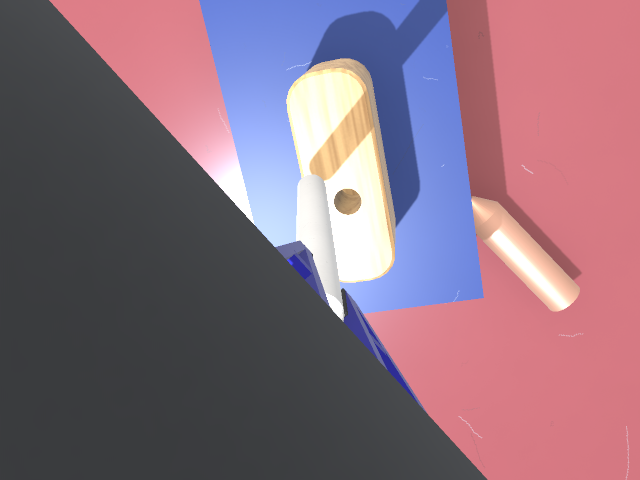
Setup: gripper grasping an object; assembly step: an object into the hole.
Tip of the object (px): (311, 188)
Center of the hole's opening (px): (347, 201)
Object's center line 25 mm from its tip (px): (312, 207)
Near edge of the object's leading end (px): (315, 174)
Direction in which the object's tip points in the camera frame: [-0.02, -0.33, 0.95]
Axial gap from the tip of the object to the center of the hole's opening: 10.6 mm
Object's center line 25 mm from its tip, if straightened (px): (301, 210)
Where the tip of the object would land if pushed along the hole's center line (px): (315, 180)
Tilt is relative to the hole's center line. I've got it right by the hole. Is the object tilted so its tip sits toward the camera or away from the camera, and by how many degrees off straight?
Tip away from the camera, 4°
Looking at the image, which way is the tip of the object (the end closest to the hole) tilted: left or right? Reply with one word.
left
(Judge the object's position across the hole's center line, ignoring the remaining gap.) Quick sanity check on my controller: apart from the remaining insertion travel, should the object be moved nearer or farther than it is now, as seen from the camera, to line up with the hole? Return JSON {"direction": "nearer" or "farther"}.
{"direction": "farther"}
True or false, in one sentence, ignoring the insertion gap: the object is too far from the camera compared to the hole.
False, it is not too far from the camera.
